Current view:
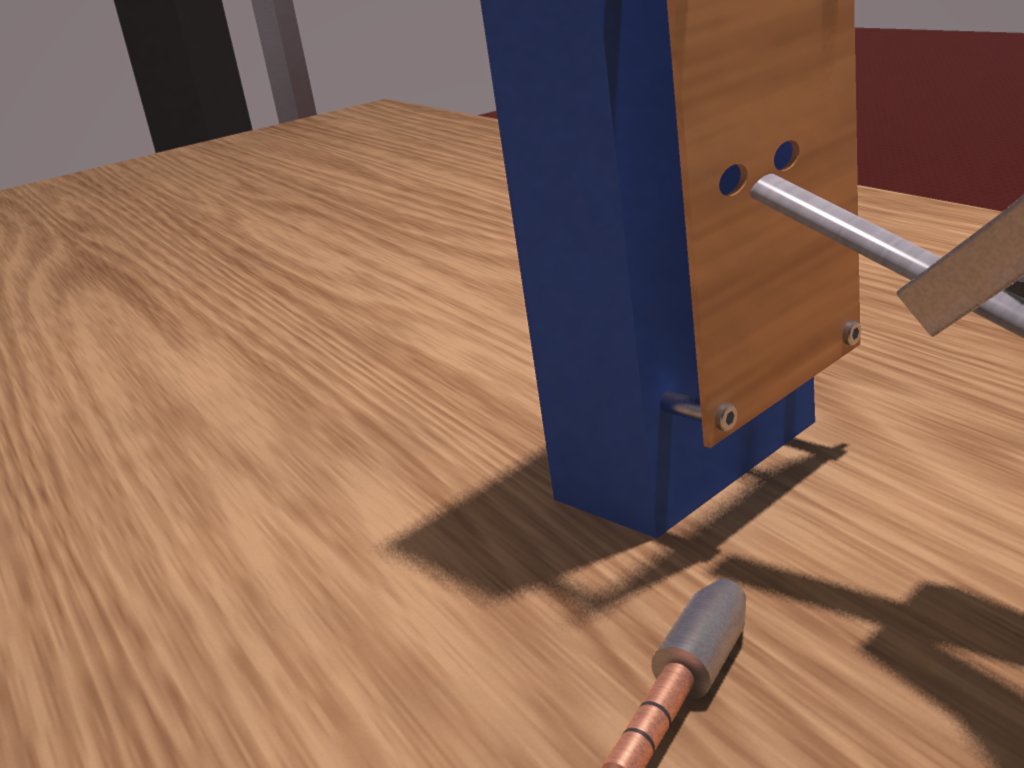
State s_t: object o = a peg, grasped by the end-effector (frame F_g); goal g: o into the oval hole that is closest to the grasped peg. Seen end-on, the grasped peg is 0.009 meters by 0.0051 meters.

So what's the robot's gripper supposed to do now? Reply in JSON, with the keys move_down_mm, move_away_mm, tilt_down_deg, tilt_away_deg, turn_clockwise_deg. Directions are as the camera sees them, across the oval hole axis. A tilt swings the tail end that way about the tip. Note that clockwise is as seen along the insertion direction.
{"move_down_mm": -0.7, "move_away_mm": -0.4, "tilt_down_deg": -20, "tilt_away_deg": -9, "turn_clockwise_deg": 2}
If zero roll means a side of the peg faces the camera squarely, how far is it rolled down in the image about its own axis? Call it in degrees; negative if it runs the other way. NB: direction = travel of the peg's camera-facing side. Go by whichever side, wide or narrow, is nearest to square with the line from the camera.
+30
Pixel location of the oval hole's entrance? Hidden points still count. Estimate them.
(733, 180)
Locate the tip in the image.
(761, 185)
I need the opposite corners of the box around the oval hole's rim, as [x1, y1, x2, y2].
[719, 163, 747, 196]
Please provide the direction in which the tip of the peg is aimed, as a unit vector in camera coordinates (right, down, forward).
[-0.72, -0.50, 0.48]
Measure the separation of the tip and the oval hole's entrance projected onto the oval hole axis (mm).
7 mm
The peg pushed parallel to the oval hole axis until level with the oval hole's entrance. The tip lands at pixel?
(734, 183)
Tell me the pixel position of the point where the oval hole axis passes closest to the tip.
(761, 182)
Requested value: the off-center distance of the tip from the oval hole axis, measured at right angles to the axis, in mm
1 mm
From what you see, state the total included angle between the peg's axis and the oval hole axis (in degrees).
21 degrees
